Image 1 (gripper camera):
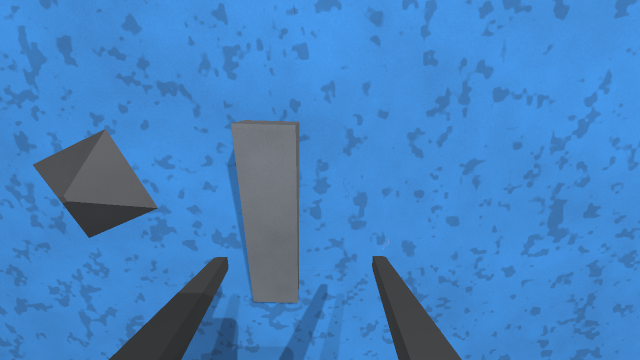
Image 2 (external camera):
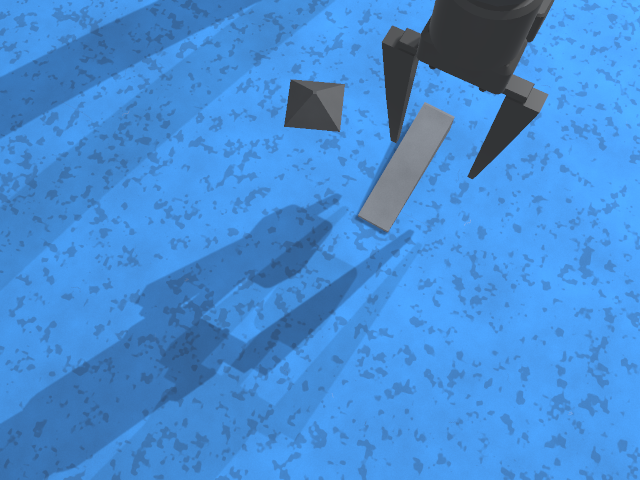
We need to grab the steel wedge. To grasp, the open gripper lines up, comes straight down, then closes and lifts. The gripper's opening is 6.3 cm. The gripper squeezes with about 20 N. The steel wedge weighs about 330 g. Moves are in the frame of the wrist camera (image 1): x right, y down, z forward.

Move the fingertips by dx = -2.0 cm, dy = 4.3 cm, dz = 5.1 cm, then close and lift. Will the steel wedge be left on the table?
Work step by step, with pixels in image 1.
Open fingertips: (225, 303) and (324, 303)
Their height above the table: 0.7 cm
Way in: clear.
Between the pads: nothing. They close 0.3 cm short of it.
Answer: Yes.

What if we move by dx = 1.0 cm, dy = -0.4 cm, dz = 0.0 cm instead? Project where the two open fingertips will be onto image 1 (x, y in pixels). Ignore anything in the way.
(251, 253) and (396, 252)

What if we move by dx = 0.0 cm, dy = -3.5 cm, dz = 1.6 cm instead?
(239, 181) and (365, 180)
